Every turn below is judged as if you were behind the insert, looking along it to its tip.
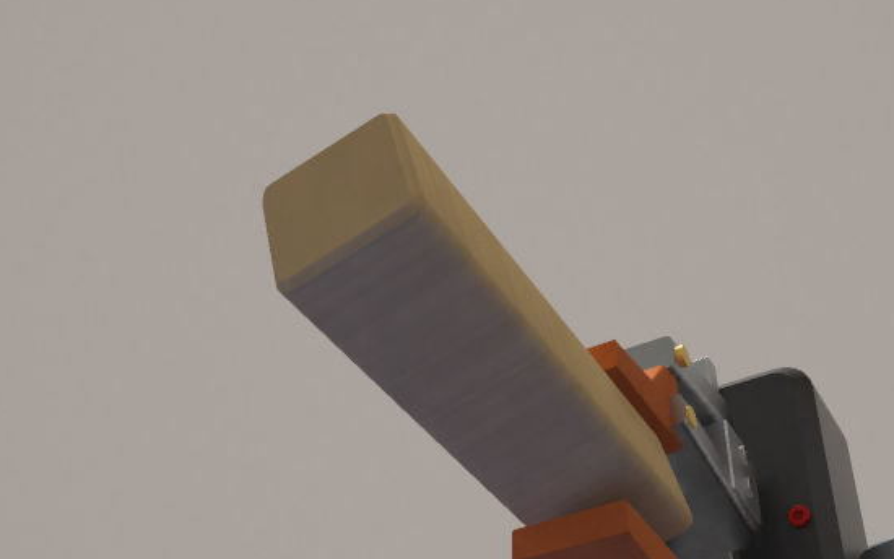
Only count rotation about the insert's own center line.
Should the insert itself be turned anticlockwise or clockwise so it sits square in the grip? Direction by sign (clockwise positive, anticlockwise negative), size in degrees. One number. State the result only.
-16
